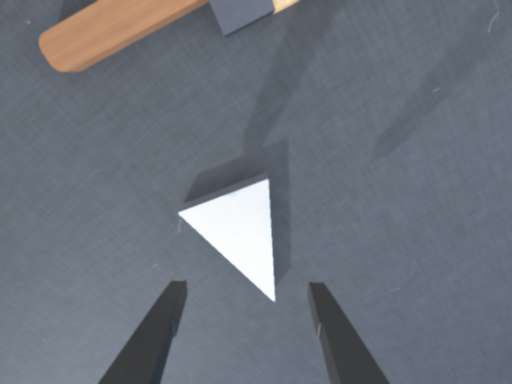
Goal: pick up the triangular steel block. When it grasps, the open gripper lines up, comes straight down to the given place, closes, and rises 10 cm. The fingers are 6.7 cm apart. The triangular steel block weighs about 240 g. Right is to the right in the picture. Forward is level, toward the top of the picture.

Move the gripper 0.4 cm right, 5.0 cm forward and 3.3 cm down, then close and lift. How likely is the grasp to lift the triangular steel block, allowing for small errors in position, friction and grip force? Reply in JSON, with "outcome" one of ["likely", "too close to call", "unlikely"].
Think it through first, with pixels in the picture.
Open fingertips: (197, 180) and (310, 182)
Their height above the table: 0.7 cm
Way in: clear.
The fingers overlap it by 0.6 cm from their tips.
They meet a corner or a slope.
That's too steep for friction to hold.
Answer: {"outcome": "unlikely"}
